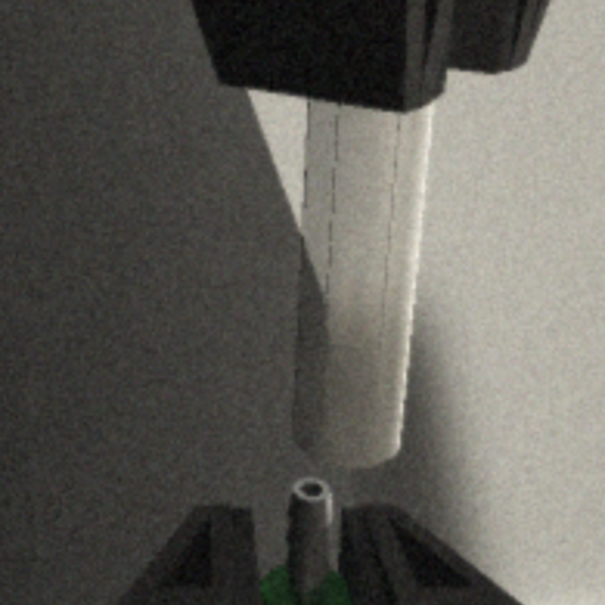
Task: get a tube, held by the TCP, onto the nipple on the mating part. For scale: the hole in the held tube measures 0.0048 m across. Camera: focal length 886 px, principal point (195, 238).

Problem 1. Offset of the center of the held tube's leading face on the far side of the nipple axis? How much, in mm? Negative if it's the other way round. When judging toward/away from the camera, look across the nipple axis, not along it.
-1.4

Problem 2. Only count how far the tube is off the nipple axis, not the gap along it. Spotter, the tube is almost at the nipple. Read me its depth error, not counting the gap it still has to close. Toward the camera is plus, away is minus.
+1.4 mm

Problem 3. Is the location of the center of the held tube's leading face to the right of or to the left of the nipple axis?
Right

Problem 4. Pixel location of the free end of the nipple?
(311, 489)

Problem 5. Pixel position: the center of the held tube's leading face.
(345, 438)

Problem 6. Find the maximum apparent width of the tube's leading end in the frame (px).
107 px

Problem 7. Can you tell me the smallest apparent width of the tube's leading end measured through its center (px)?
60 px

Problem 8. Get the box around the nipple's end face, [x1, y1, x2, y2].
[293, 478, 330, 500]

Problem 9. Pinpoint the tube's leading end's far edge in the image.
(346, 410)

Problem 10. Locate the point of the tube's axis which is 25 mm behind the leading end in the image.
(364, 174)

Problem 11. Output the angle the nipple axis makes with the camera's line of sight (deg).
53 deg

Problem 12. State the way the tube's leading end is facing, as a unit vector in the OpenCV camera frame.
[0.00, 0.93, 0.37]

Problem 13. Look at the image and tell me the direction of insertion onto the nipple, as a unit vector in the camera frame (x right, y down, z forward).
[0.00, 0.93, 0.37]

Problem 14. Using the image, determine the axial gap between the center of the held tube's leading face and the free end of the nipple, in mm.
6.9 mm

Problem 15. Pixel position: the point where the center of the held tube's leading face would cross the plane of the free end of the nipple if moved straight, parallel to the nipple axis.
(340, 501)
